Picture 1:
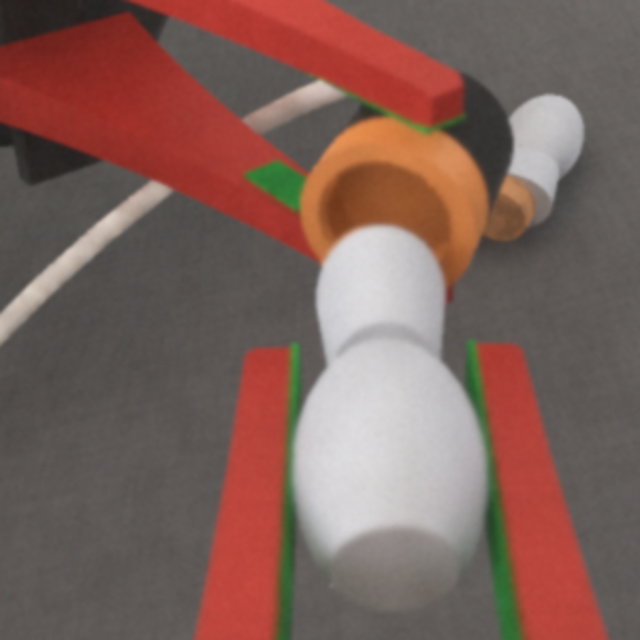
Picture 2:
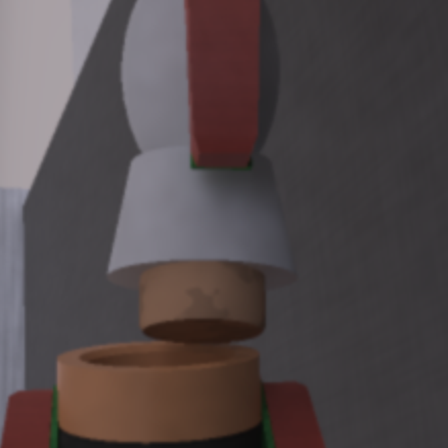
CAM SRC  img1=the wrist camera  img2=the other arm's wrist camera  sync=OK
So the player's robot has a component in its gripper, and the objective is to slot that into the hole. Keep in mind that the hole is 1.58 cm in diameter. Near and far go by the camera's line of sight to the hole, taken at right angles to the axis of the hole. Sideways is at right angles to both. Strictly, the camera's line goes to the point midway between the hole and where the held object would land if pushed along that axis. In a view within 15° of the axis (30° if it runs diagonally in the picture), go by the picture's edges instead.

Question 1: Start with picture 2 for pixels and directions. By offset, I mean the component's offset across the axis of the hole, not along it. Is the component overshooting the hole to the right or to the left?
right

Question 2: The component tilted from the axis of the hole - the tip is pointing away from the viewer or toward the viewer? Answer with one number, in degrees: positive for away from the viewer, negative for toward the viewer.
-19

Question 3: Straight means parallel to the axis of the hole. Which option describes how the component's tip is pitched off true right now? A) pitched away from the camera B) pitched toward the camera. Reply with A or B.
B

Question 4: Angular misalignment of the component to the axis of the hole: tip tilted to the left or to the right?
left

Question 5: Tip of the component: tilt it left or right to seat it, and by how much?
Right by 2°

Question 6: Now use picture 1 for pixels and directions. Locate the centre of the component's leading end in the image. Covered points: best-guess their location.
(379, 268)

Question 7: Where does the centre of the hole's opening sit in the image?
(385, 224)

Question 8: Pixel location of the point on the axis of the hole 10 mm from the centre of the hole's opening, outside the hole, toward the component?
(360, 270)

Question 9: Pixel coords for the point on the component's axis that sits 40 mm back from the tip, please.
(393, 537)

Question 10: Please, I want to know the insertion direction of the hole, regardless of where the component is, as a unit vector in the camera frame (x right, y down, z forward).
[0.30, -0.49, 0.82]

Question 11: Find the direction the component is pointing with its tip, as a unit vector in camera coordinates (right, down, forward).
[-0.03, -0.55, 0.84]

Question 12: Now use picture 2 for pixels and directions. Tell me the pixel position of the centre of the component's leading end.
(202, 332)

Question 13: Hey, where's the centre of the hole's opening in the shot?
(158, 354)

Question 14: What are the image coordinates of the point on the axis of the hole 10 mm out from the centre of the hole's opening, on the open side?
(155, 262)

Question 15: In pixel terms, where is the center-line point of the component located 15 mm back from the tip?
(201, 201)

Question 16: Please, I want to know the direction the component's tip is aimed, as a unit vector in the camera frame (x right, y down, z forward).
[-0.01, 0.95, -0.31]

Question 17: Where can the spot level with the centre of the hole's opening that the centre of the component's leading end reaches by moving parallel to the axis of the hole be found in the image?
(203, 353)

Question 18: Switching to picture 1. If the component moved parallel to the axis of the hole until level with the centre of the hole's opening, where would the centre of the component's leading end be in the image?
(384, 258)
